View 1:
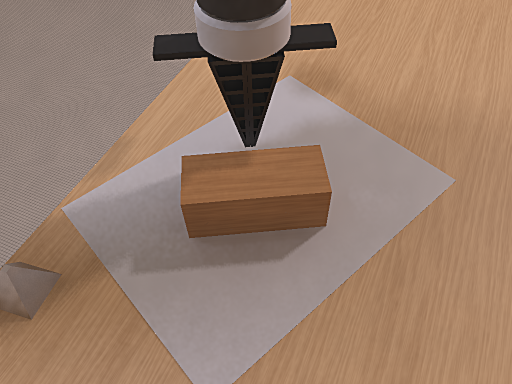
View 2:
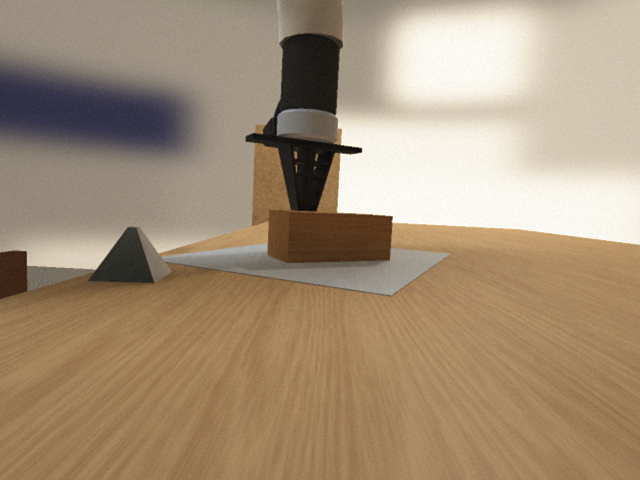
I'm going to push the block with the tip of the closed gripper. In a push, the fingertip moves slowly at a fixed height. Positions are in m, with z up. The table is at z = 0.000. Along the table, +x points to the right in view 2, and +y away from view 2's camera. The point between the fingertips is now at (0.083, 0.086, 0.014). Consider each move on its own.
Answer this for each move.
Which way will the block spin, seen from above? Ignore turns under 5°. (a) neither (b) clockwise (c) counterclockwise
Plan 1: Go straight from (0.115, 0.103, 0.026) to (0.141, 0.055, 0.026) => b
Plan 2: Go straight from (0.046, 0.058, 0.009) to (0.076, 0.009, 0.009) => c
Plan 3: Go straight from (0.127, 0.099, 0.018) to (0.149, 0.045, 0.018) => b
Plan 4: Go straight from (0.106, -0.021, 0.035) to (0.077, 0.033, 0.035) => b
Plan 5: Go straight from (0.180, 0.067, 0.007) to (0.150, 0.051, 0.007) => a
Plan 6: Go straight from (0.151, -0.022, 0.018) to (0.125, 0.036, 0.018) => c
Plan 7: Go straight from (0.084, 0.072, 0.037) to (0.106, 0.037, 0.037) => a
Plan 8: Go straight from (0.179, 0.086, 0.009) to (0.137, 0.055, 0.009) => a
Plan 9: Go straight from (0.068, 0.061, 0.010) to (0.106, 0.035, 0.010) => a
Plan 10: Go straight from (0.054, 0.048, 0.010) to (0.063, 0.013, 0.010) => c
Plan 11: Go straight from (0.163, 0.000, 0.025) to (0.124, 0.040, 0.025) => c
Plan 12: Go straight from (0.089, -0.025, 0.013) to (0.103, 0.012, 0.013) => b
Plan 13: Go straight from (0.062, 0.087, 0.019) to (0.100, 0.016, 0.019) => c
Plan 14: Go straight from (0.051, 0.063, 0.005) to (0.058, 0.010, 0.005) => c
